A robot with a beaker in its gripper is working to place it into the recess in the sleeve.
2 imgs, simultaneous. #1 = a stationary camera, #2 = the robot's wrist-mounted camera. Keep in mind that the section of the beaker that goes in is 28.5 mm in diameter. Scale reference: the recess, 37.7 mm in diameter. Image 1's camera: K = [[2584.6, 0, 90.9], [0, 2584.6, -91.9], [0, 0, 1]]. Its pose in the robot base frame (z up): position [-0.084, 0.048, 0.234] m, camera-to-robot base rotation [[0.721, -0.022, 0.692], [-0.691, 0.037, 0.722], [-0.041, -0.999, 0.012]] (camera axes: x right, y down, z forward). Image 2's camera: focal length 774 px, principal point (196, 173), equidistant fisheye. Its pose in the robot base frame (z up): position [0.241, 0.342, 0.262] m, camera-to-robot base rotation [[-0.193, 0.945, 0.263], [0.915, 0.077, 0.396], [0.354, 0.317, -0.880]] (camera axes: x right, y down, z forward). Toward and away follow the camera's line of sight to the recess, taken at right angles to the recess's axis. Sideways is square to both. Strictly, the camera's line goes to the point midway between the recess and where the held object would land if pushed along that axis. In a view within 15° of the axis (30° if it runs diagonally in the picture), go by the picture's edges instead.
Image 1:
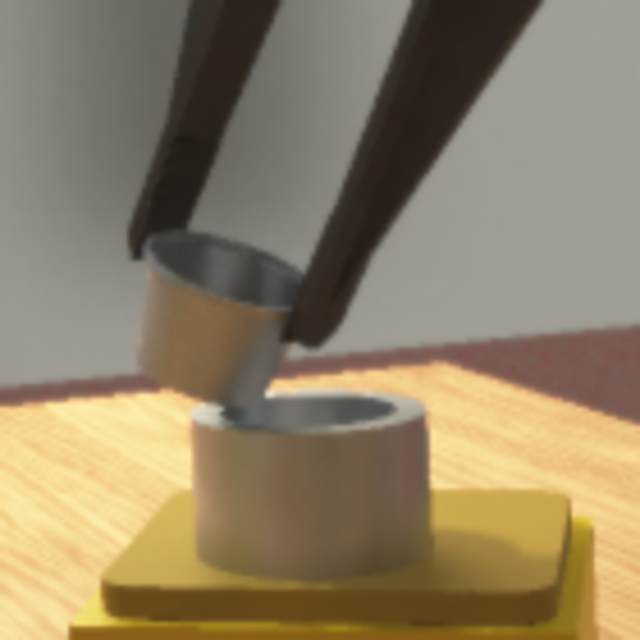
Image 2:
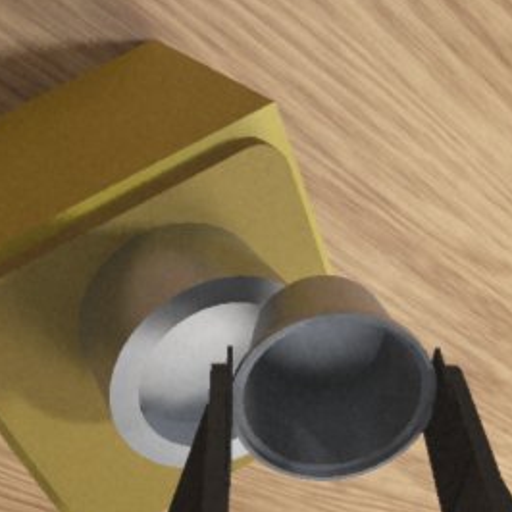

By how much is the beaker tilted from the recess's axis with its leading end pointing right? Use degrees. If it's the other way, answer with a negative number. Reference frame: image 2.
18.5
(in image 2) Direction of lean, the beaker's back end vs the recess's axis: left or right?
left
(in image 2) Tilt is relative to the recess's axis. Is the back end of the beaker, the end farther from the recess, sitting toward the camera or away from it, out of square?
Toward the camera
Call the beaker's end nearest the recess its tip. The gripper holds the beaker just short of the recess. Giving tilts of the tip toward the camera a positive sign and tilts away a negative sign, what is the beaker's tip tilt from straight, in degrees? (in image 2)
-13.7°
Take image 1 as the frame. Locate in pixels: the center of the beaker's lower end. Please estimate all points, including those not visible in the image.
(200, 375)
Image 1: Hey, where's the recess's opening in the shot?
(308, 410)
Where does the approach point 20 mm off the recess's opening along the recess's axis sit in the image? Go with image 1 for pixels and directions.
(304, 315)
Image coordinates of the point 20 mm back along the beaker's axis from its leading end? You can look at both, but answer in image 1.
(227, 289)
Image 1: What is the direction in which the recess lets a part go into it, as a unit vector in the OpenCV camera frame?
[0.04, 1.00, -0.01]
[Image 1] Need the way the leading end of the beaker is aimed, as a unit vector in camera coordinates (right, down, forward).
[-0.28, 0.94, 0.21]
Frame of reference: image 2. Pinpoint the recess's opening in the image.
(221, 378)
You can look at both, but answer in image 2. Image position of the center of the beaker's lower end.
(320, 334)
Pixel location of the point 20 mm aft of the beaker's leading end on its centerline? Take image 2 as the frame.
(331, 388)
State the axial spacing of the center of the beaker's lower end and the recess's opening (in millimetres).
8.1 mm
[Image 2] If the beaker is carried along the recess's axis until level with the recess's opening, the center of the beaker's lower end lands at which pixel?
(303, 316)
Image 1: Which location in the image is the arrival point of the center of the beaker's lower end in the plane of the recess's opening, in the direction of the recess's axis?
(201, 413)
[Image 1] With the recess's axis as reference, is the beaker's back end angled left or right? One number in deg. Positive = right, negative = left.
19.3
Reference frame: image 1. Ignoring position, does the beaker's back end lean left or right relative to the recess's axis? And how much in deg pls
right, 19.3°
